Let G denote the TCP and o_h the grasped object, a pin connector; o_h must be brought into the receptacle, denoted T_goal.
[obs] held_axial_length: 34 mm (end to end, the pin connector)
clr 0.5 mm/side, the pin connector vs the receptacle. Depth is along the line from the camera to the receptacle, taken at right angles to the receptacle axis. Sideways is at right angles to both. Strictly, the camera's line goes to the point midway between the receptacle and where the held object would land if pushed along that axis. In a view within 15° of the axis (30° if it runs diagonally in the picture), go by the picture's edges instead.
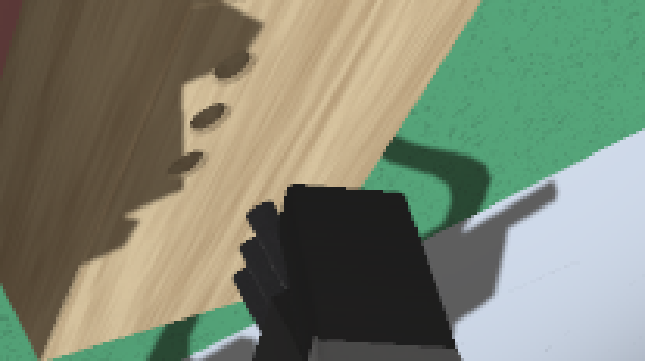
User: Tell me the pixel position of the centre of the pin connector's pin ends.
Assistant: (251, 242)
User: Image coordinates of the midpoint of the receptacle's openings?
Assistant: (210, 119)
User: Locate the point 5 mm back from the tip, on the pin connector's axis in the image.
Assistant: (273, 283)
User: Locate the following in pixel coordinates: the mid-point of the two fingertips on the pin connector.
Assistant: (310, 349)
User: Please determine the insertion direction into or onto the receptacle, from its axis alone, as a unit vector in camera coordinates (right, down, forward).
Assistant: [-0.41, -0.82, 0.41]
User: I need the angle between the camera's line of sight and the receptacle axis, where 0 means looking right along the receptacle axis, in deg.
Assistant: 62
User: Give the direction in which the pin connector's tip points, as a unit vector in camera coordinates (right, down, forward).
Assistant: [-0.40, -0.85, 0.34]
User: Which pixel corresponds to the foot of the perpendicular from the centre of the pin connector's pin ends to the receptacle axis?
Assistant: (269, 213)
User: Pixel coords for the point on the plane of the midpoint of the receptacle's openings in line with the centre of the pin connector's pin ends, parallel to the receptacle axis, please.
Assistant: (194, 149)
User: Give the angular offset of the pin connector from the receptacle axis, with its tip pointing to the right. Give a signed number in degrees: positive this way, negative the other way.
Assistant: 3
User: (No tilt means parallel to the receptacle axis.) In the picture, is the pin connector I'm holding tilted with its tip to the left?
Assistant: No
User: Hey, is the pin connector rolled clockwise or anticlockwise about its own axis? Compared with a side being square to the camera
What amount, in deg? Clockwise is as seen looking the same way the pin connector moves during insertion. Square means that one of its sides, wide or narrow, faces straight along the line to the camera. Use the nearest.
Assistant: 16 deg clockwise
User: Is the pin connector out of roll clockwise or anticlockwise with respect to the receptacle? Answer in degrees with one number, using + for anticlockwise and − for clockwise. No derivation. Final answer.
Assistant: 19
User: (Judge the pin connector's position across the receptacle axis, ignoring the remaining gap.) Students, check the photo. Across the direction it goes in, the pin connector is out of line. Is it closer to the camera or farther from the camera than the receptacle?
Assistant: Farther
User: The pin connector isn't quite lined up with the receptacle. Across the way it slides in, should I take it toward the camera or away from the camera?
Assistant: toward
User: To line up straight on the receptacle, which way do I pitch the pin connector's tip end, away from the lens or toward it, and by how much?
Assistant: Away from the lens, 4°
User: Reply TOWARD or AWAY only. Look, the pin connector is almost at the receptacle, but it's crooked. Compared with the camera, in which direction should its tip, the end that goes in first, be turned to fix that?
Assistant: AWAY
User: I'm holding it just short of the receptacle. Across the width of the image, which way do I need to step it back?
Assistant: To the right.
